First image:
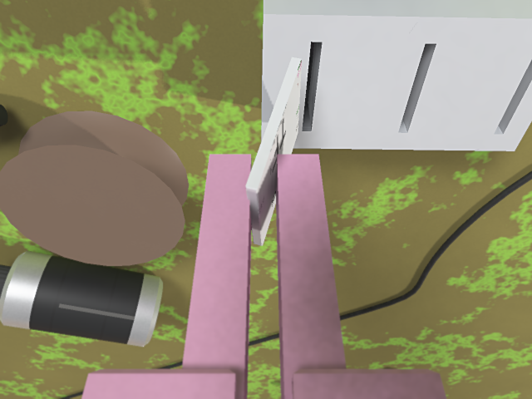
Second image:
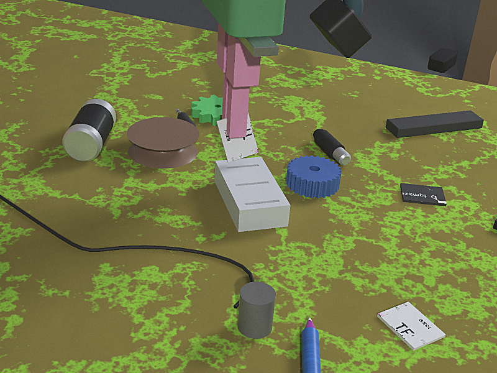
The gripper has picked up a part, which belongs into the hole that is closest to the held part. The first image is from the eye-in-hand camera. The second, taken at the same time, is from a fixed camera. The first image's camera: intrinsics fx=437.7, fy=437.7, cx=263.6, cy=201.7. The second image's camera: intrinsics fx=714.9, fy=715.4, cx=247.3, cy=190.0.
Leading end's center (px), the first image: (295, 98)
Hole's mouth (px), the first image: (311, 90)
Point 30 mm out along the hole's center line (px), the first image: (322, 178)
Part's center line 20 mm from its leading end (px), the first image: (271, 169)
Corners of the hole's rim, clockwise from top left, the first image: (310, 41), (322, 41), (311, 131), (301, 131)
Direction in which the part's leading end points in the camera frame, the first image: [0.28, -0.84, 0.46]
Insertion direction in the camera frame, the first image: [0.00, -0.73, 0.68]
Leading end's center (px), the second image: (243, 157)
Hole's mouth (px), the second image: (242, 166)
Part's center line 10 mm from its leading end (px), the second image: (239, 144)
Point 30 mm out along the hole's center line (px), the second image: (245, 129)
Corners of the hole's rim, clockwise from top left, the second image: (226, 167), (257, 164), (258, 165), (226, 168)
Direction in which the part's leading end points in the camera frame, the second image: [0.25, 0.91, 0.33]
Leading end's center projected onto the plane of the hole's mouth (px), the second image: (242, 163)
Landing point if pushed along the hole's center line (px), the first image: (294, 85)
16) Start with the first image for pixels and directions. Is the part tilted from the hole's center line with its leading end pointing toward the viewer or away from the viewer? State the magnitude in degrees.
12° toward
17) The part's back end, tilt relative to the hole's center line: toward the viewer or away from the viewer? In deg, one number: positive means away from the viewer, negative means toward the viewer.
12
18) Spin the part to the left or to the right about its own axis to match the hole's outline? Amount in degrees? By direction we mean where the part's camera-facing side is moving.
1° right
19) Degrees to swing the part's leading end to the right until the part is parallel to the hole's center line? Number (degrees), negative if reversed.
-18
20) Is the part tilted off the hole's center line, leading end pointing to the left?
No
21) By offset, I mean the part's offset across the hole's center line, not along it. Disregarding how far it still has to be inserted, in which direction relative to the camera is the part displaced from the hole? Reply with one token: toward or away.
toward
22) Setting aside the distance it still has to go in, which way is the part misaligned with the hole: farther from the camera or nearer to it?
Nearer
